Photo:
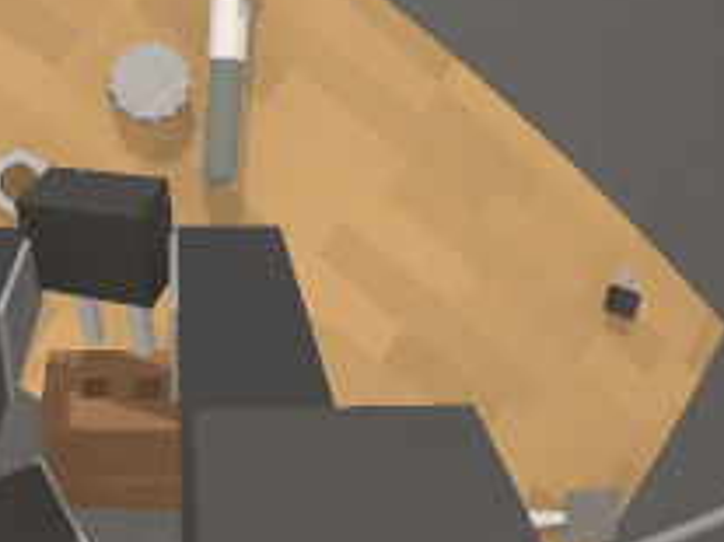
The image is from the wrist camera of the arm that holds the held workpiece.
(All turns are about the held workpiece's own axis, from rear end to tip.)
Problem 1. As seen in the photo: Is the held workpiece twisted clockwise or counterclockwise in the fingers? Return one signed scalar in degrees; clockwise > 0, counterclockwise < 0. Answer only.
22
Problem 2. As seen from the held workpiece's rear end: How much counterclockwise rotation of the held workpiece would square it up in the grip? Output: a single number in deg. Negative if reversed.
22
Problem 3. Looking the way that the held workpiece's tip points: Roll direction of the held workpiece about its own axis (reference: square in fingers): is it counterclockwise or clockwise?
Clockwise
